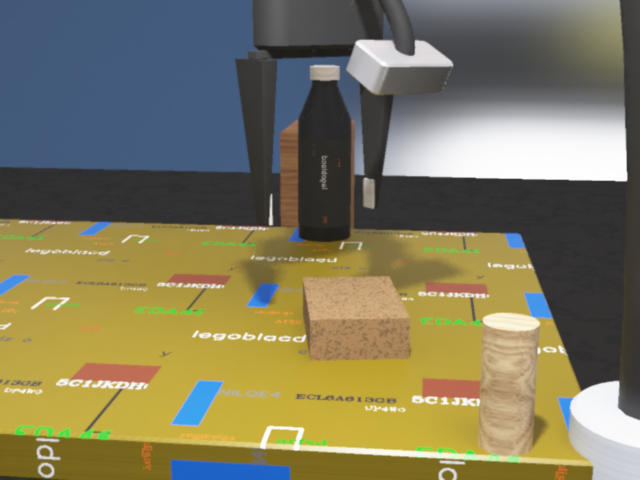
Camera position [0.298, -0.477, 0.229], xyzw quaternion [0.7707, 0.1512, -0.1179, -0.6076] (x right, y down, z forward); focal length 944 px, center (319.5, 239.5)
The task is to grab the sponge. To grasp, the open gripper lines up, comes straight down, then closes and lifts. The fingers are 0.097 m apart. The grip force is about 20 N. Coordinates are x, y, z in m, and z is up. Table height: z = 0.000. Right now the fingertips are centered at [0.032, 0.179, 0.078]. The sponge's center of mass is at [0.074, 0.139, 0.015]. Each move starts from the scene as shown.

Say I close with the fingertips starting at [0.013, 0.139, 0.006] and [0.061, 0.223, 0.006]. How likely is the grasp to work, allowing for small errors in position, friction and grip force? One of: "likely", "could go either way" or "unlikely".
unlikely

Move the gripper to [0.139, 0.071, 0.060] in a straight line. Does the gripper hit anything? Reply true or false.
false

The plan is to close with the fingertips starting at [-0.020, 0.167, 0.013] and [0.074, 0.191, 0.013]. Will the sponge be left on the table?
Yes

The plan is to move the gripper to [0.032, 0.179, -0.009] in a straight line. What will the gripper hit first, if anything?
The table

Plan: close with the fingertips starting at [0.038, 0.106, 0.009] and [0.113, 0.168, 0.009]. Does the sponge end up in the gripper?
Yes.

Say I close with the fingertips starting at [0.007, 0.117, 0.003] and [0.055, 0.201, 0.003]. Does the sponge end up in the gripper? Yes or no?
No
